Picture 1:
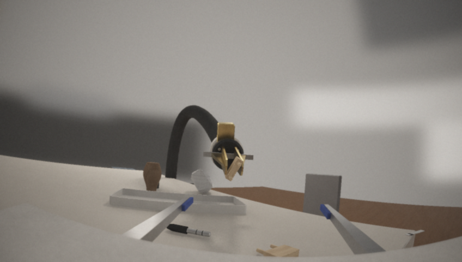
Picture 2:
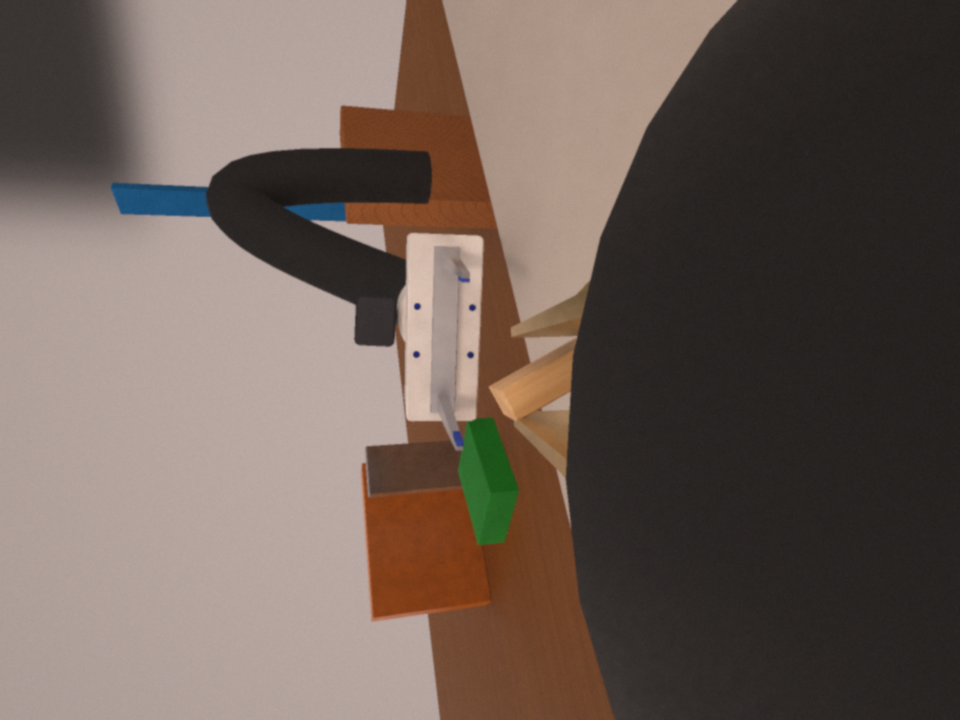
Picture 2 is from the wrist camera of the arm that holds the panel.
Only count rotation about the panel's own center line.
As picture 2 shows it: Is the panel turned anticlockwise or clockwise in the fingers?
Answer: anticlockwise

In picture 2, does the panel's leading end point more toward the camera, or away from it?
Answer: away

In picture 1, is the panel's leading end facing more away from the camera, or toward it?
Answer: toward
